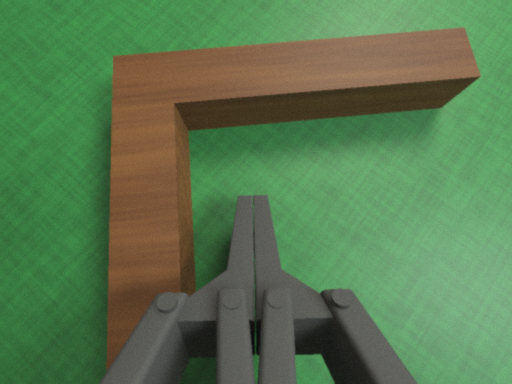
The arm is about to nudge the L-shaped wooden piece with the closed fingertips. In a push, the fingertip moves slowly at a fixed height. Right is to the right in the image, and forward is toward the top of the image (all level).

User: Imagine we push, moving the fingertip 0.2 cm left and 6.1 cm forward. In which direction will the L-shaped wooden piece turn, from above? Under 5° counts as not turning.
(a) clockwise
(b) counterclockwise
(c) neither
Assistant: c

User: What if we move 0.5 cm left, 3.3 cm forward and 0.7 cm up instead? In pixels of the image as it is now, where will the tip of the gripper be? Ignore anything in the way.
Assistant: (240, 126)

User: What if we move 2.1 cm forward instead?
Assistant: (253, 164)

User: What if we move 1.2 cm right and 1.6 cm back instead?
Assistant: (284, 256)

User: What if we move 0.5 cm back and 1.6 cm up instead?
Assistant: (252, 222)

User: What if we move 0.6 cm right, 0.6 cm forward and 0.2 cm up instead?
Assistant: (269, 198)

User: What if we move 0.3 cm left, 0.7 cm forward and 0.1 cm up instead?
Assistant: (246, 197)
